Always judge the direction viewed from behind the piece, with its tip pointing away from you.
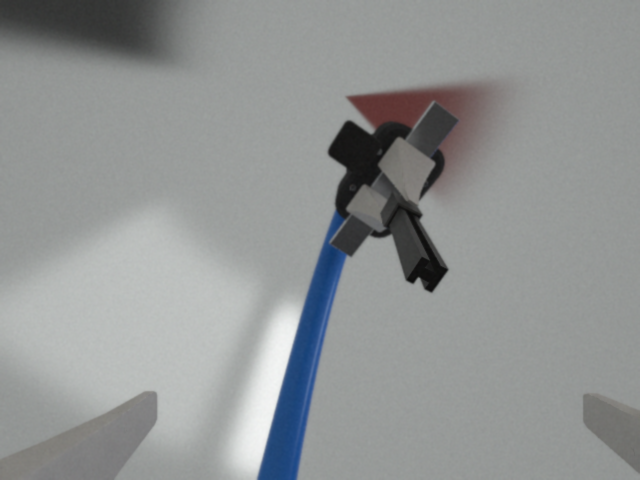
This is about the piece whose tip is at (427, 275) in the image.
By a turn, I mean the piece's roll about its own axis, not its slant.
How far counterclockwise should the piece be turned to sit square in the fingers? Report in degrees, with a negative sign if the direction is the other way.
8
